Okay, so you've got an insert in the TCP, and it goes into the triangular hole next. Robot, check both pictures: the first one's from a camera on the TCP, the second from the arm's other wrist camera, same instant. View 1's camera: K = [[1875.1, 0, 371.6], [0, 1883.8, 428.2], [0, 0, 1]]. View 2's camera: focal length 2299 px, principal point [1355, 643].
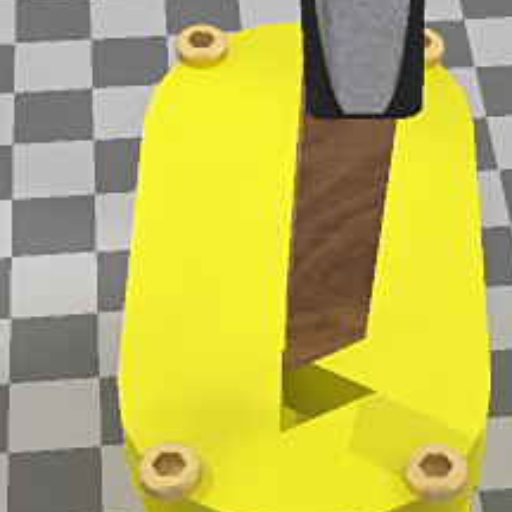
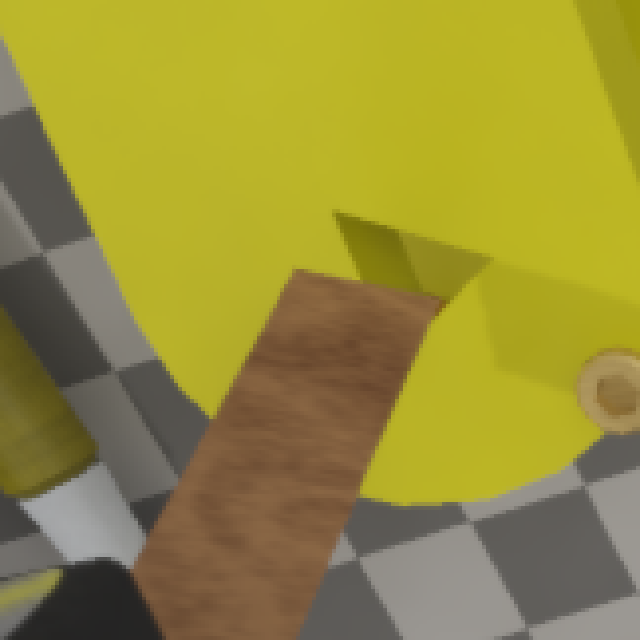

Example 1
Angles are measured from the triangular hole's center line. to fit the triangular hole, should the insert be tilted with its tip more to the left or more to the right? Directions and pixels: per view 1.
right
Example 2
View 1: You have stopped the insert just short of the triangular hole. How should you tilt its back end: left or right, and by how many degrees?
Left, 3°
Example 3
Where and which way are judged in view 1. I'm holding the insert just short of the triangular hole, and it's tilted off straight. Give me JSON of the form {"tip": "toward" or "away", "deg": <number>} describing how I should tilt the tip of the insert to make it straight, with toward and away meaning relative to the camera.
{"tip": "toward", "deg": 11}
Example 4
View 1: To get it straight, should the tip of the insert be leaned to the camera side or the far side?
Lean it 11° to the camera side.
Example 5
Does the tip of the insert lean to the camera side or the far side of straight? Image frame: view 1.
It leans to the far side, by 11°.
